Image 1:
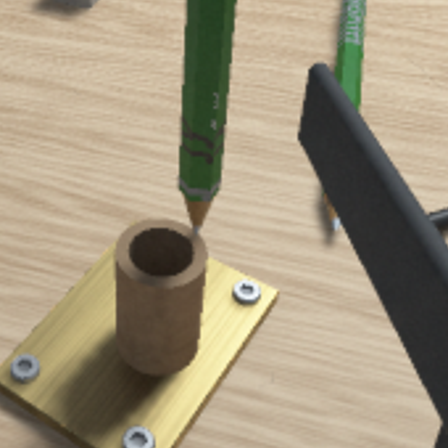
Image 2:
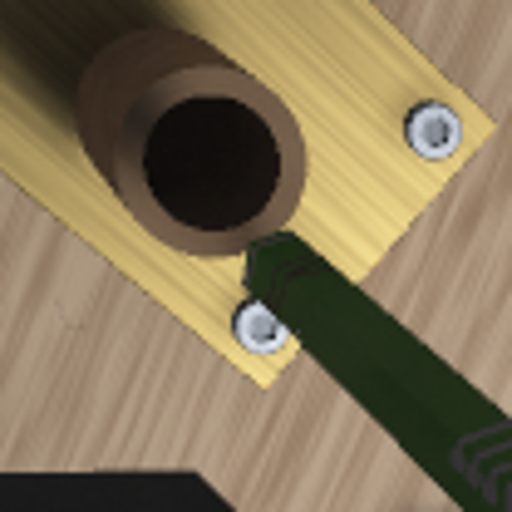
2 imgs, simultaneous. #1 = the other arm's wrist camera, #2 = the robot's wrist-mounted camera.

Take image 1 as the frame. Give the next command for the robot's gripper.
Shift the held part 7 mm left and 6 mm towards the camera. Then slide it straight in.
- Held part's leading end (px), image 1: (196, 233)
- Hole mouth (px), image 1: (161, 251)
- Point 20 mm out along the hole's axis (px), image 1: (164, 176)
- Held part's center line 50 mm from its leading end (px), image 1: (210, 18)
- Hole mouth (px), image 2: (212, 163)
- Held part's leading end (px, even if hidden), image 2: (255, 245)
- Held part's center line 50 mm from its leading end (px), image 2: (384, 365)
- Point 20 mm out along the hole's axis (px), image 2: (253, 203)
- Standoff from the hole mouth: 0 mm
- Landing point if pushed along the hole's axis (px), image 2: (255, 245)
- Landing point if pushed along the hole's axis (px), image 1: (196, 233)
